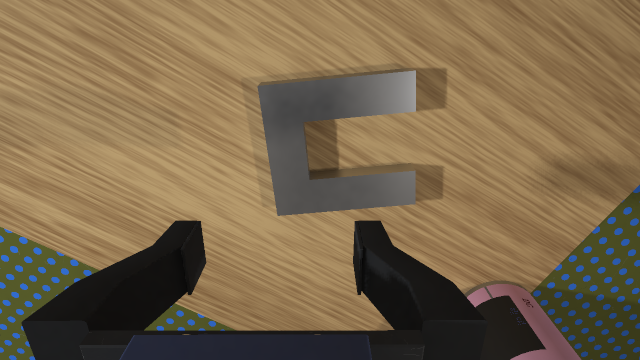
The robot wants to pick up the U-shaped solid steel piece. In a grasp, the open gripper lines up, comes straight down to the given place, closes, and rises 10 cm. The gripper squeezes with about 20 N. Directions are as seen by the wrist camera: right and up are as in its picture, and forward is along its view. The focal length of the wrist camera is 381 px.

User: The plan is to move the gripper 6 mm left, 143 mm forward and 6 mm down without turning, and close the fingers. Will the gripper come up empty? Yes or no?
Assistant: Yes

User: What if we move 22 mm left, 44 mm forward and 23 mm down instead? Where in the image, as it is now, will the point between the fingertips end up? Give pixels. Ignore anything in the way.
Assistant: [247, 270]

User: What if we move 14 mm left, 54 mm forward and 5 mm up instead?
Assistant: [264, 218]

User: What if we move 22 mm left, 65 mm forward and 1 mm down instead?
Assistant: [253, 225]

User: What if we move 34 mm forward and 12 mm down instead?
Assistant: [285, 253]

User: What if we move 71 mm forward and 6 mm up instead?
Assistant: [291, 212]

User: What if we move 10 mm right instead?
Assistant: [302, 242]

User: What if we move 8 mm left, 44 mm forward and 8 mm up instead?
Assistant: [273, 215]

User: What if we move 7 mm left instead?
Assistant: [263, 242]
